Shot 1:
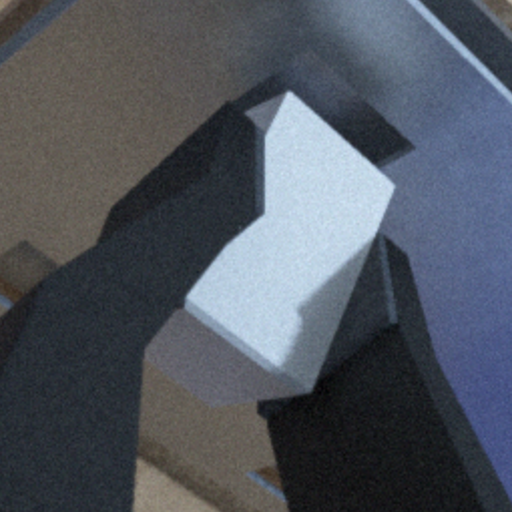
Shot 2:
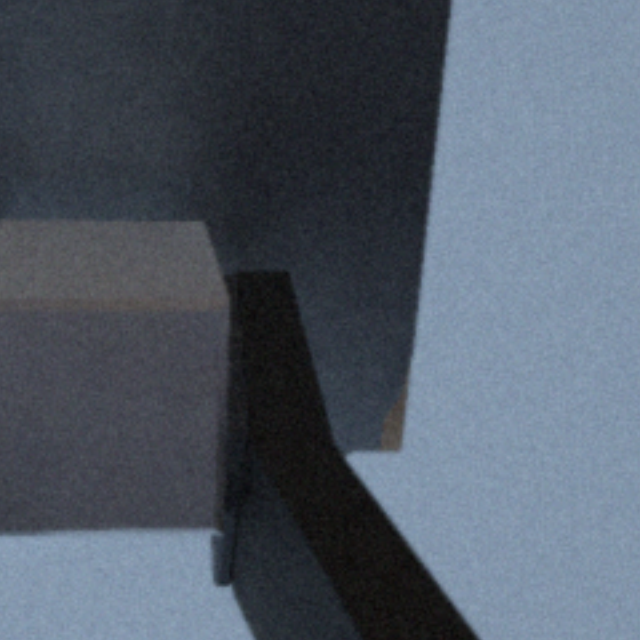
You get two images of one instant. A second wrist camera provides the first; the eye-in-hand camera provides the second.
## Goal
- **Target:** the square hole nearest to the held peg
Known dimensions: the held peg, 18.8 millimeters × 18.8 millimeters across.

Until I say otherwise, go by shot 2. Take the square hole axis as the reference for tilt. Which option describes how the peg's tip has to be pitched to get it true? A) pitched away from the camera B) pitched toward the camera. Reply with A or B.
B

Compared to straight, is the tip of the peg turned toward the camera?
No

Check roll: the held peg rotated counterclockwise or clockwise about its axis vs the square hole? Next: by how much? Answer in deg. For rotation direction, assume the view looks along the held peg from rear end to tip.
0 deg

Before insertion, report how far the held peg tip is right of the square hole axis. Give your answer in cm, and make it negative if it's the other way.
0.19

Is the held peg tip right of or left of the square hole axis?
Right

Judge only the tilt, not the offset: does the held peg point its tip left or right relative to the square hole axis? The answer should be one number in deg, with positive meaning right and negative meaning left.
0

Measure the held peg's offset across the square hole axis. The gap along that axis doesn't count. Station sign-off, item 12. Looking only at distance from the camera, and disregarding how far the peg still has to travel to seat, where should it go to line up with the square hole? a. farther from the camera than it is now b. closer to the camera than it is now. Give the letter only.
b
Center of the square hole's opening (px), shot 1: (311, 132)
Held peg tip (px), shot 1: (297, 154)
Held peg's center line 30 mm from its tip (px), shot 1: (203, 353)
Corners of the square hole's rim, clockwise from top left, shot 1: (208, 116), (310, 49), (417, 148), (311, 204)
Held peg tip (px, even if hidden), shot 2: (101, 317)
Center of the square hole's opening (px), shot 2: (82, 274)
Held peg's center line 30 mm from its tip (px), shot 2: (101, 418)
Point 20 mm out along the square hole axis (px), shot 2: (80, 370)
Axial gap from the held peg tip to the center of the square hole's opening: 0.67 cm
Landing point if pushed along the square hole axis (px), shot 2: (101, 287)
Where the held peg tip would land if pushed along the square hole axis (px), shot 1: (308, 119)

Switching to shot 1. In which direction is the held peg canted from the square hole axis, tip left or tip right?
Right

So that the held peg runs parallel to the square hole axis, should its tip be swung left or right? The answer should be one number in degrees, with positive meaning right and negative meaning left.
-6
